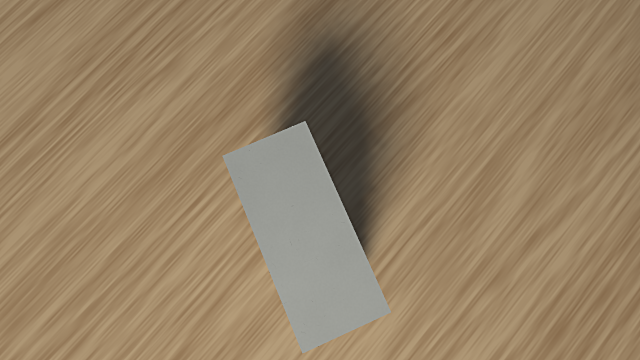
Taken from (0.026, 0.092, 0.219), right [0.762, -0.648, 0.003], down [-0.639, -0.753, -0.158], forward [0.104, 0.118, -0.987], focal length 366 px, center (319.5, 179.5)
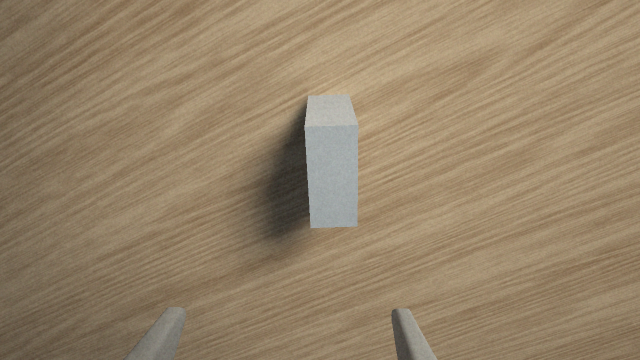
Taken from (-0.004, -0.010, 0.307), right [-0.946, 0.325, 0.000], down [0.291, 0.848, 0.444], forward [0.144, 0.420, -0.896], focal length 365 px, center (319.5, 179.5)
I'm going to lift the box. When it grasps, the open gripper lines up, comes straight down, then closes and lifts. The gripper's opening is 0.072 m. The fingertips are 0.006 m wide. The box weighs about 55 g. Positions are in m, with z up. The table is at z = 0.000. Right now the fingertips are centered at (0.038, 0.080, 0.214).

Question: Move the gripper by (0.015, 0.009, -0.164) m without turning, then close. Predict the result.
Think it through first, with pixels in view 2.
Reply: Open fingertips: (244, 161) and (337, 162)
Their height above the table: 0.050 m
Way in: a finger hits the box at (341, 184).
Answer: A finger hits the box on the way in.

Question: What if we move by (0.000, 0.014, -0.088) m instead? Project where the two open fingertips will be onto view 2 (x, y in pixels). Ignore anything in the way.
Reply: (247, 213) and (371, 214)

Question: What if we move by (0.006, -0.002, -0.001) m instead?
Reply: (168, 311) and (373, 312)

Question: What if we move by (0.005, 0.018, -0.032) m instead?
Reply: (218, 287) and (377, 288)

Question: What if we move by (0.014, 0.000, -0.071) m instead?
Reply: (207, 215) and (342, 216)

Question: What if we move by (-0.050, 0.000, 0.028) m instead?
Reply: (319, 350) and (594, 351)

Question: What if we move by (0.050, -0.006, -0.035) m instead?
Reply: (105, 269) and (266, 270)
